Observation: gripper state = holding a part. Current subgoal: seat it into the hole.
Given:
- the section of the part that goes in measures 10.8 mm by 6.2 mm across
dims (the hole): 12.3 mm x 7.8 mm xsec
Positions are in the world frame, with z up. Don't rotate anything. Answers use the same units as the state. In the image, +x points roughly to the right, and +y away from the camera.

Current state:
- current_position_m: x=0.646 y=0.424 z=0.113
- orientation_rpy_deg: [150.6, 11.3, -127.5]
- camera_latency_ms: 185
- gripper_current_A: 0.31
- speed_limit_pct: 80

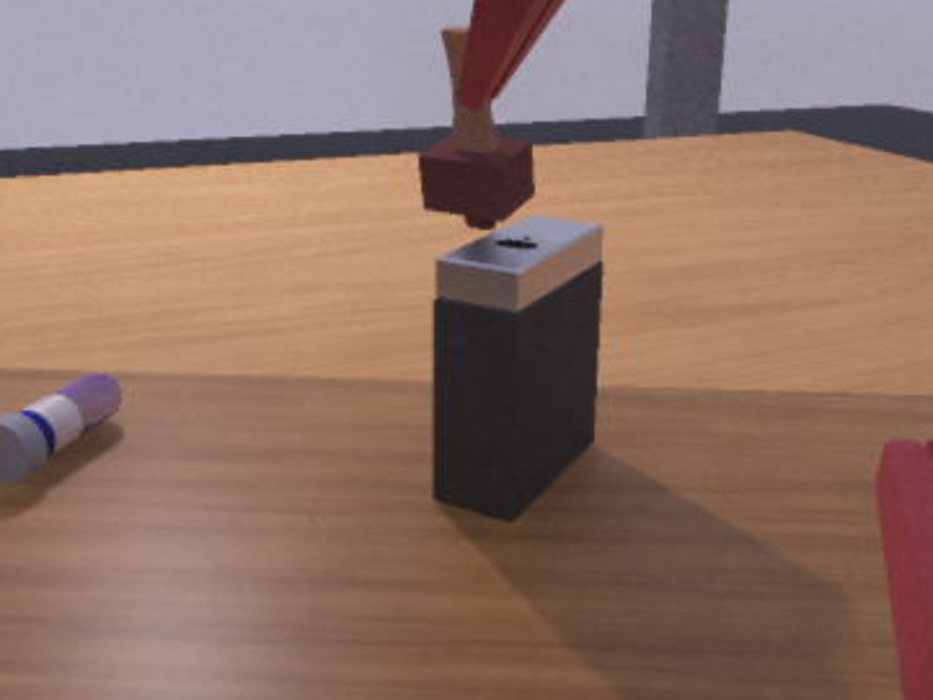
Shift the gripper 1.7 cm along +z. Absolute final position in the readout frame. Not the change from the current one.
x=0.646 y=0.424 z=0.130

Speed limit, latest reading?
80%
